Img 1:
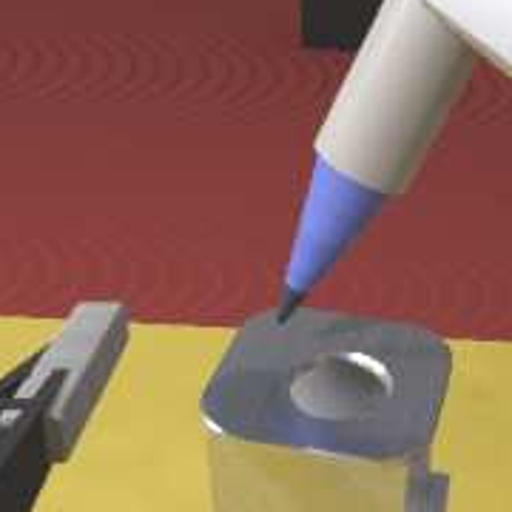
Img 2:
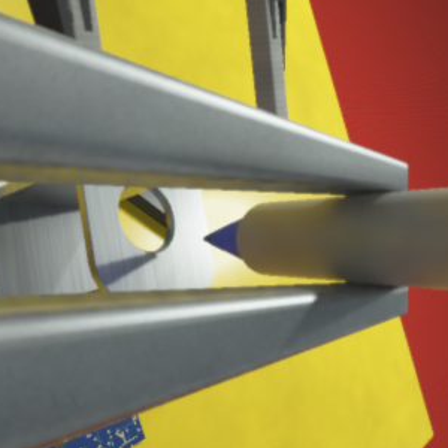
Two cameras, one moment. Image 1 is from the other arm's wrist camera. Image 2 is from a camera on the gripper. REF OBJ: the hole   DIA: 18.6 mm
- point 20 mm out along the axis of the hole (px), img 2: (203, 198)
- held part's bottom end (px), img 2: (205, 238)
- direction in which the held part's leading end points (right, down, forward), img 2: [-0.63, 0.00, 0.77]
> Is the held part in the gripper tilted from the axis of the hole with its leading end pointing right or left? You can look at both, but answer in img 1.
left
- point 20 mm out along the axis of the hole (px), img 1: (339, 296)
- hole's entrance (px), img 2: (147, 216)
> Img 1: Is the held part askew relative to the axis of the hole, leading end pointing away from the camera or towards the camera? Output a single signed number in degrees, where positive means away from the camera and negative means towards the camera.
-6
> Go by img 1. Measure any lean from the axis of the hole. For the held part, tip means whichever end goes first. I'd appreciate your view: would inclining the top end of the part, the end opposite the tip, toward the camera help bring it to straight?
Yes
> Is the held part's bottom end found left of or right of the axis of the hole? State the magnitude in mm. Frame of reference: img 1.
left, 11 mm
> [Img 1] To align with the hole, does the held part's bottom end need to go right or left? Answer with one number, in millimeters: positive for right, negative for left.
11
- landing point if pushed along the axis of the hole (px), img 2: (187, 244)
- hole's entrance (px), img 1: (338, 384)
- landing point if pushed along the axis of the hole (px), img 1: (280, 349)
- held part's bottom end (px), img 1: (279, 321)
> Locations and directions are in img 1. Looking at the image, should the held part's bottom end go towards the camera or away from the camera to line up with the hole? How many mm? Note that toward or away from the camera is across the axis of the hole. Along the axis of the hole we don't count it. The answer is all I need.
towards, 11 mm
